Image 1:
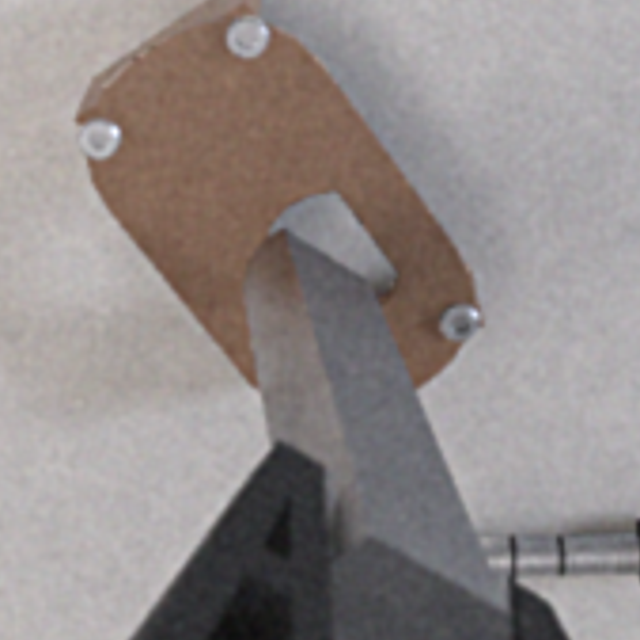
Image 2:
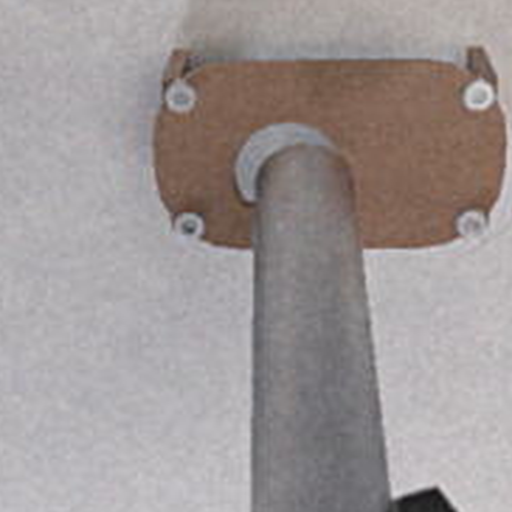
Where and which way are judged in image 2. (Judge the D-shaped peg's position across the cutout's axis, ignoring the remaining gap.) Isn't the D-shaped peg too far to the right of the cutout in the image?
Yes
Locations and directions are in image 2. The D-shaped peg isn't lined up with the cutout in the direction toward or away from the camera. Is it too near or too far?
Too near
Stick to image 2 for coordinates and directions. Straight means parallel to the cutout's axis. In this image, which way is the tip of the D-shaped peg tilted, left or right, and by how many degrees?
Left, 2 degrees
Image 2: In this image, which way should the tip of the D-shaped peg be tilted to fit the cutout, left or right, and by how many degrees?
Right, 2 degrees
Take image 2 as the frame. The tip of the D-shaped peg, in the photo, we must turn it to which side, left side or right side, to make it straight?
right
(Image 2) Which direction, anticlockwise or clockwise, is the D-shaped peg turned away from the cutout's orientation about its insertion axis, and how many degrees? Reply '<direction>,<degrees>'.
anticlockwise,20
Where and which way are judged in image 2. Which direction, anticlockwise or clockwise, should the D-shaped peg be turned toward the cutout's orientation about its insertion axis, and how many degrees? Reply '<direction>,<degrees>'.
clockwise,20
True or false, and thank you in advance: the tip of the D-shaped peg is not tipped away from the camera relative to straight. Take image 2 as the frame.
True
